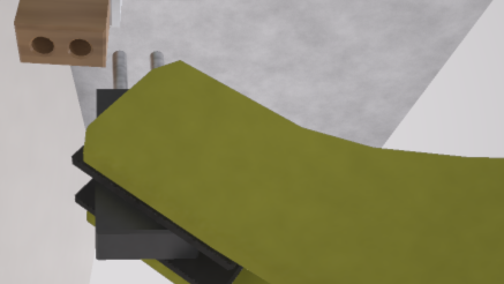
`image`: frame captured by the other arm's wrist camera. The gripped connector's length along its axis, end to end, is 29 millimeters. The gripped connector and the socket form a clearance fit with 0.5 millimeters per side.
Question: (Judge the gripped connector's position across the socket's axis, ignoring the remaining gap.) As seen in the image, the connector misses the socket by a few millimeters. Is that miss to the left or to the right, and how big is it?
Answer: To the right, 10.5 mm

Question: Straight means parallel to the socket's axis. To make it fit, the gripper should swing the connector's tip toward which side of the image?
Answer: Right
